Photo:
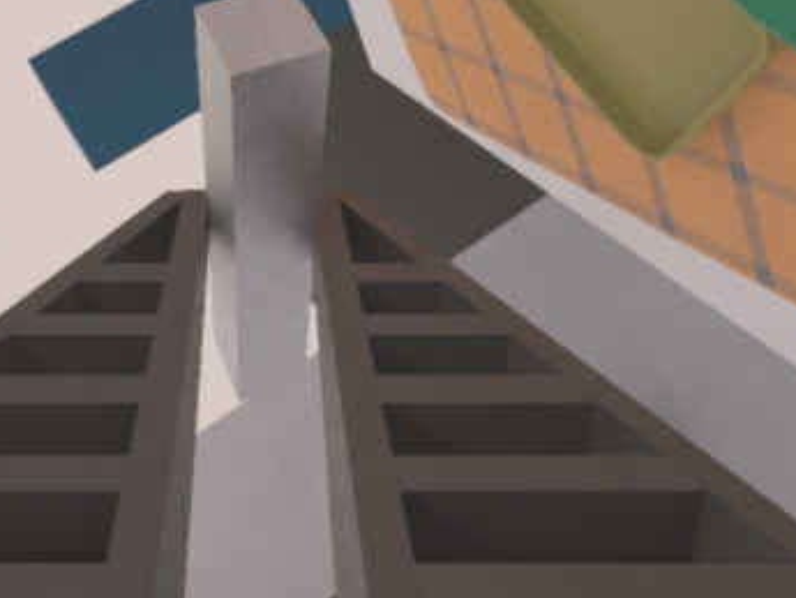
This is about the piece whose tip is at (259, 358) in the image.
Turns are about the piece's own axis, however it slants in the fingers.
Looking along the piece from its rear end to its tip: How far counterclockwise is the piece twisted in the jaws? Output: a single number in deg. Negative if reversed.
+22
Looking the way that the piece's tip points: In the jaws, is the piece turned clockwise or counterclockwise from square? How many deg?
counterclockwise, 22 deg
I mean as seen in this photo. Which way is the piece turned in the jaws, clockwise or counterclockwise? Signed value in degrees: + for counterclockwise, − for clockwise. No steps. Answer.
+22
